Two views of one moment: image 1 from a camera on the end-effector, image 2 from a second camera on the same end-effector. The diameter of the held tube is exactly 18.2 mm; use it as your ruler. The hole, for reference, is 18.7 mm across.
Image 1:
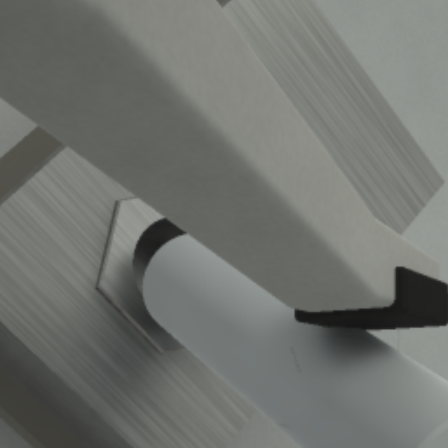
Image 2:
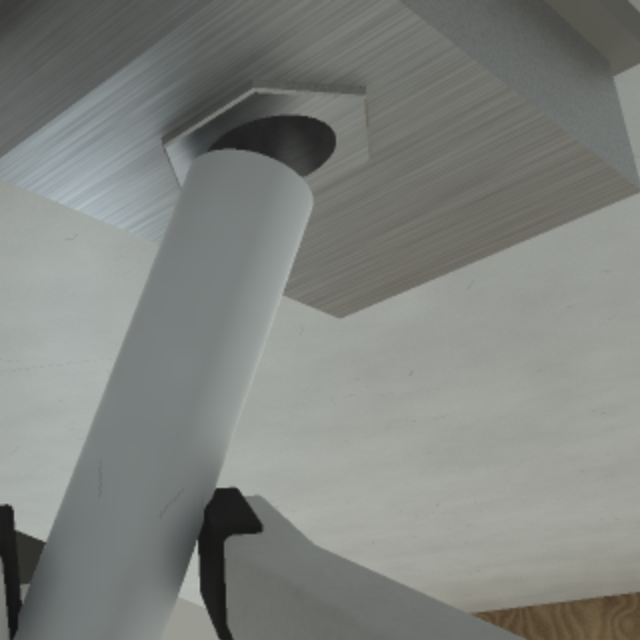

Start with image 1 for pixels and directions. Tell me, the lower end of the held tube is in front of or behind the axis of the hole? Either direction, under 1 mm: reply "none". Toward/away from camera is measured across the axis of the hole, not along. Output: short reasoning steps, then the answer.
Image 1: tip at (192, 284), hole at (182, 268)
Image 2: tip at (249, 190), hole at (269, 154)
Let g be the gap along the axis, d the offset away from image 1's camera, and s the offset downward in image 1
s ≈ 3.2 mm
In image 1 it looks 0.7 mm out along the axis: 0.44 g + 0.9 d - 0.02 s = 0.7
In image 2 it looks 4.2 mm out along the axis: 0.85 g + 0.52 d + 0.06 s = 4.2
Solving: g = 6.0 mm, d = -2.1 mm
=> in front

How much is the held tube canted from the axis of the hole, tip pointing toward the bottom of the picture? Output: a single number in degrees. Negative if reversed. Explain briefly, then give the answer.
Tip at (192, 284)
50 mm back along its center line: (340, 393)
If it were straight, that would be at (356, 236)
The difference has a component of 145.3 px toward the bottom of the picture
At about 7.44 px/mm, that's 145.3 / 7.44 = 19.5 mm
Its tail end leans asin(19.5 / 50) = 23° that way, so its tip points toward the top of the picture
=> -23

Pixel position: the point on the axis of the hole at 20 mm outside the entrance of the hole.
(234, 251)

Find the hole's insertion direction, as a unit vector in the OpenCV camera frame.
[-0.60, 0.03, 0.80]

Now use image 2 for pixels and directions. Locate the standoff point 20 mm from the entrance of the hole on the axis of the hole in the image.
(287, 280)

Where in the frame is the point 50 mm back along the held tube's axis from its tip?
(132, 511)

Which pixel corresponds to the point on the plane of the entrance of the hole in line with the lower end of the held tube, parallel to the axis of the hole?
(244, 153)

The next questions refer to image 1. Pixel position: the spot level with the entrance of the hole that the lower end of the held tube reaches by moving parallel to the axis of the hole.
(178, 288)
